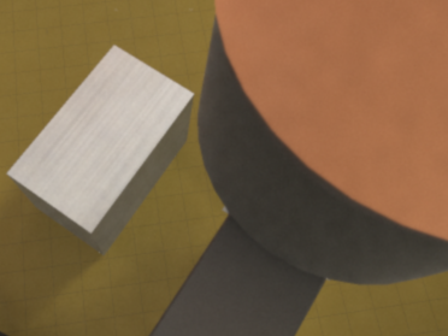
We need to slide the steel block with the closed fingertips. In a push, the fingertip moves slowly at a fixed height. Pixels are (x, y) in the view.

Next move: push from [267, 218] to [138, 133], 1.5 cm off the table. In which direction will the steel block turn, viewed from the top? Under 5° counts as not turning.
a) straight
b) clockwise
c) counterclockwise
c
